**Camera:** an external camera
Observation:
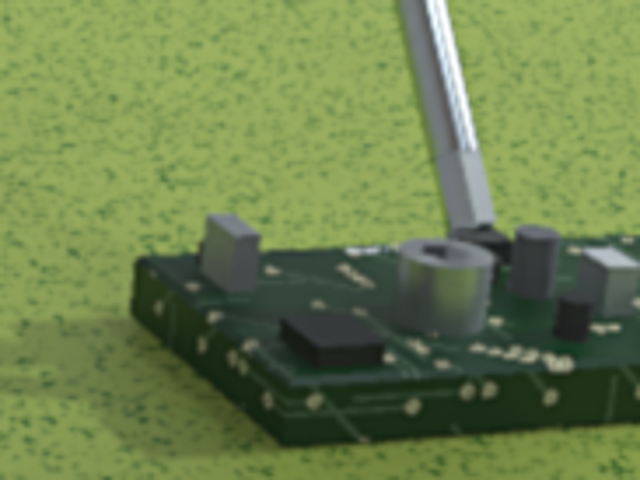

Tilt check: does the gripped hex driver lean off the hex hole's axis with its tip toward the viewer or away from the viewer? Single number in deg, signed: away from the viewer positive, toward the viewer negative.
-26
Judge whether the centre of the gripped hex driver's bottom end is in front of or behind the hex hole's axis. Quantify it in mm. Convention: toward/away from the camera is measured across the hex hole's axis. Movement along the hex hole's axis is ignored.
2.6 mm behind
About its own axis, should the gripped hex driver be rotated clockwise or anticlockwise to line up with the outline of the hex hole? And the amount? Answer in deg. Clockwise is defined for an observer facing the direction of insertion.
Unclear from this view: somewhere between 19° clockwise and 13° anticlockwise. A closer look or another angle would help.
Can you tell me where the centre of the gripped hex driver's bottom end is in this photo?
[472, 231]
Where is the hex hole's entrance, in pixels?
[446, 252]
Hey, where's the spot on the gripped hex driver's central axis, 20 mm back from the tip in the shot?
[437, 81]
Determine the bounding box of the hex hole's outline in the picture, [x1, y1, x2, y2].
[421, 244, 470, 260]
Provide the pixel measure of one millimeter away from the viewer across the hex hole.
2.3
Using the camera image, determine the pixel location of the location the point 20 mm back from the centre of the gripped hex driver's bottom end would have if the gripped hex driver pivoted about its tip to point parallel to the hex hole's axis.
[492, 80]
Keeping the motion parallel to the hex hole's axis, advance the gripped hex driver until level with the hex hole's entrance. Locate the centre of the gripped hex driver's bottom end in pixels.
[469, 249]
